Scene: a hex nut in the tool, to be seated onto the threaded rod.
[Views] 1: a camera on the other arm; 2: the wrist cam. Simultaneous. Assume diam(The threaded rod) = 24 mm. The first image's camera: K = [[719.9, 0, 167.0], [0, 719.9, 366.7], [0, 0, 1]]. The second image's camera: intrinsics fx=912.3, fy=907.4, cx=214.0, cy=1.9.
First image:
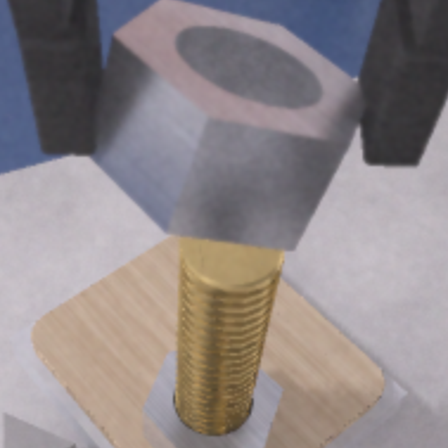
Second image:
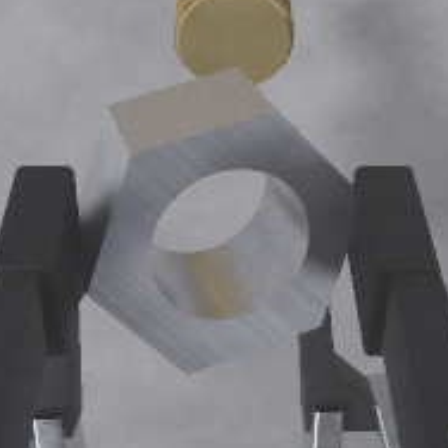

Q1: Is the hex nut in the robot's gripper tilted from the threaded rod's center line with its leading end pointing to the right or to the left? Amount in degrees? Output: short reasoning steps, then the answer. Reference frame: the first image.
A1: Leading end at [208, 174]
20 mm back along its center line: [249, 67]
If it were straight, that would be at [214, 78]
The difference has a component of 32.9 px to the right
At about 6.47 px/mm, that's 32.9 / 6.47 = 5.1 mm
Its back end leans asin(5.1 / 20) = 15° that way, so its leading end points to the left
=> left, 15°
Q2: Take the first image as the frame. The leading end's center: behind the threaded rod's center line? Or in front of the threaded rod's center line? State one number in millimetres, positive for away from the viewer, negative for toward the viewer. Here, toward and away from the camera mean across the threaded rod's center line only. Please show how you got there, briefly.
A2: The first image: leading end at [208, 174], threaded rod at [232, 244]
The second image: leading end at [196, 186], threaded rod at [234, 41]
Let g be the gap along the axis, d the offset away from the first image's camera, and s the offset to the right in the first image
s ≈ -6.2 mm
In the first image it looks 11.6 mm out along the axis: 0.64 g + 0.77 d + 0.02 s = 11.6
In the second image it looks 24.5 mm out along the axis: 0.52 g - 0.85 d + 0.09 s = 24.5
Solving: g = 31.0 mm, d = -10.5 mm
=> -10.5
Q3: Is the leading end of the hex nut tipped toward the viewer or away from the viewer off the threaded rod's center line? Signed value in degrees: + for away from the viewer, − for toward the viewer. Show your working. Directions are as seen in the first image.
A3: If it were straight, the hex nut would be seen about 45° from end-on
It's seen about 61° from end-on
Its back end leans 61 - 45 = 16° away from the viewer, so its leading end points toward the viewer
=> -16
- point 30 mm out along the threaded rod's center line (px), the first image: [245, 139]
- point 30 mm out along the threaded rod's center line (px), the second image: [237, 135]
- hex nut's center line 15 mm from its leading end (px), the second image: [221, 228]
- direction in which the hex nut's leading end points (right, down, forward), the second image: [-0.27, -0.25, 0.93]
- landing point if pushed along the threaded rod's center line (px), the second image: [199, 85]
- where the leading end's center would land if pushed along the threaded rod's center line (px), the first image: [200, 280]
